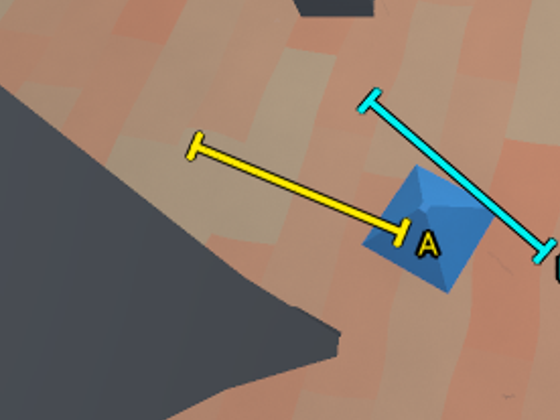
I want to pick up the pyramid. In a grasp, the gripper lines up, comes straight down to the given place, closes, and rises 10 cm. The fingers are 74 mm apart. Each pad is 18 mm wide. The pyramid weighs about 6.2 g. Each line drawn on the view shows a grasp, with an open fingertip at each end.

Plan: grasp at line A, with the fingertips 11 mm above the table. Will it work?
No.
